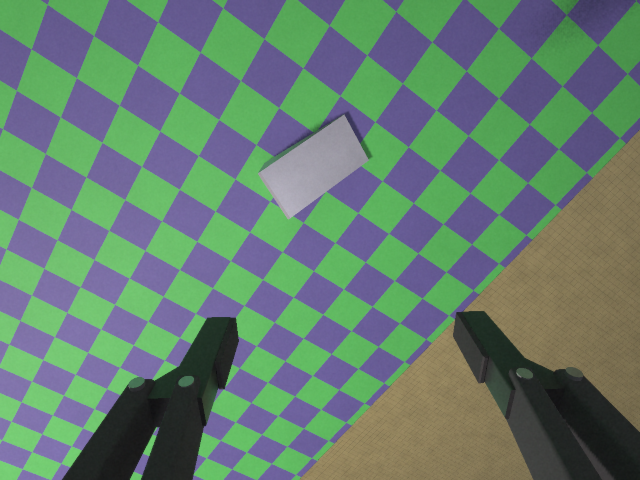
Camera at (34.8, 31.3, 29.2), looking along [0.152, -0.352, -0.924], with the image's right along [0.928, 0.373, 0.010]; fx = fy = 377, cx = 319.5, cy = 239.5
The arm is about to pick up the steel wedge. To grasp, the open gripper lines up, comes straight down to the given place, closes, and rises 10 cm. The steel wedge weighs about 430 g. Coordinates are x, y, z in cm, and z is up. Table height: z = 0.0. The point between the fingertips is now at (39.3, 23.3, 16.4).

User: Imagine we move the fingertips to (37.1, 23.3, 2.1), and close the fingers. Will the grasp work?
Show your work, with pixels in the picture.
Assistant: Open fingertips: (245, 205) and (363, 202)
Their height above the table: 2.1 cm
Way in: clear.
The fingers overlap it by 1.6 cm from their tips.
They only catch its edge, so the first finger pushes it aside.
Answer: No
